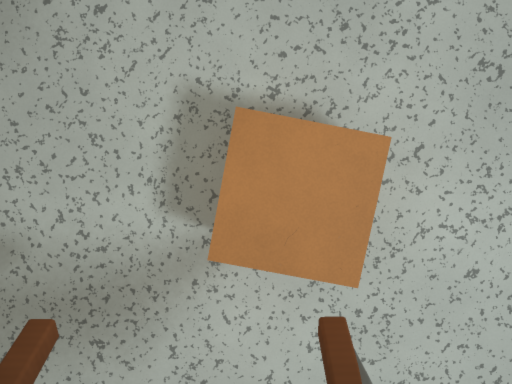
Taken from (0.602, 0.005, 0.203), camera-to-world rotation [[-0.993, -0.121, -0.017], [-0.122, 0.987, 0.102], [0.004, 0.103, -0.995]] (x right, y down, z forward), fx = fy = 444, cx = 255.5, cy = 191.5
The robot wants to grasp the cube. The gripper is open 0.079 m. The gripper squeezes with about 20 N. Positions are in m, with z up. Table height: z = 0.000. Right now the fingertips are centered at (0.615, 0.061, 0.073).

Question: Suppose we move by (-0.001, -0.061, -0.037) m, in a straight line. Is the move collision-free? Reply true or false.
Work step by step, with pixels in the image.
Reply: Path of the gripper's tip: (188, 326) to (223, 129)
Height above the table: 0.073 m to 0.037 m
After 0.037 m, a finger hits the cube at (344, 221).
Answer: false

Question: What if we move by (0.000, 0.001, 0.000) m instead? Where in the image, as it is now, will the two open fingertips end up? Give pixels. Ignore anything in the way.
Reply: (57, 331) and (317, 329)

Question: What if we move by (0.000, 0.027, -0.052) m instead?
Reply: (106, 339) and (291, 337)

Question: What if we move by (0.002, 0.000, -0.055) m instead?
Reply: (109, 274) and (294, 273)

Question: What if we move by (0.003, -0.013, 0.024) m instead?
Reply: (8, 316) and (327, 313)

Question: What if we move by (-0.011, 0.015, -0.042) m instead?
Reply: (128, 323) and (324, 321)

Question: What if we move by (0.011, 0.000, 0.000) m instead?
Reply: (21, 323) and (281, 321)

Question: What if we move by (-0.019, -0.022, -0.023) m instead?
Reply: (145, 247) and (370, 246)
